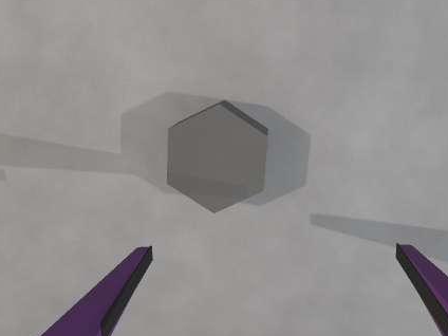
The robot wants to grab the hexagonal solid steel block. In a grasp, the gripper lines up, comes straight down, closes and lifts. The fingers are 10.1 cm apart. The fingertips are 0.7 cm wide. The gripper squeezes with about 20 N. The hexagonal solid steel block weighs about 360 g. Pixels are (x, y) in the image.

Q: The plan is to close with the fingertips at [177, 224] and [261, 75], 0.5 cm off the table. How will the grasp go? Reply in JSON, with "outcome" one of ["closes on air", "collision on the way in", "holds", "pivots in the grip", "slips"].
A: {"outcome": "holds"}
